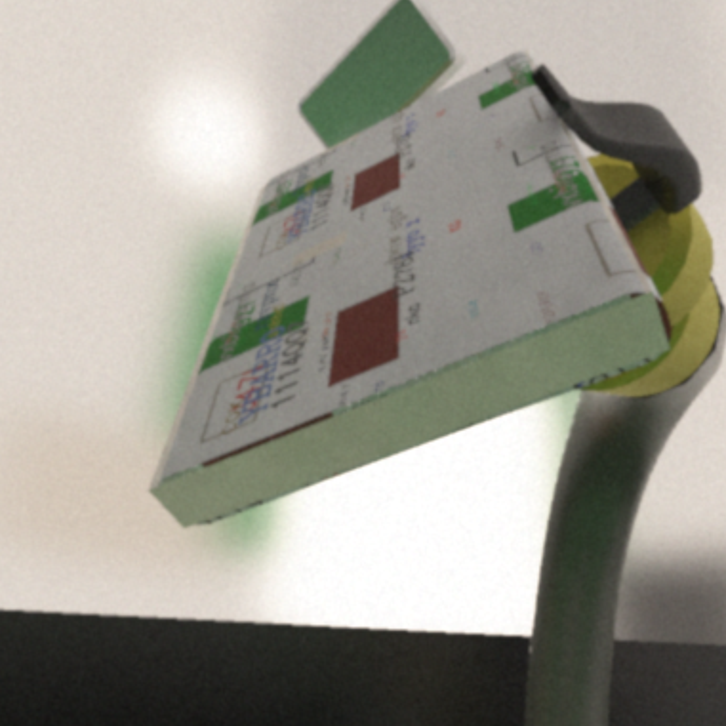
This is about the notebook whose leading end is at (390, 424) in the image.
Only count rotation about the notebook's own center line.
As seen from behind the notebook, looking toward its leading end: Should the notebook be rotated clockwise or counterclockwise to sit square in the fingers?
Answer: clockwise

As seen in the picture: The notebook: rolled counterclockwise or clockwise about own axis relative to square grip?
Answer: clockwise

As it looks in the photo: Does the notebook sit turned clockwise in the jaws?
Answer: yes
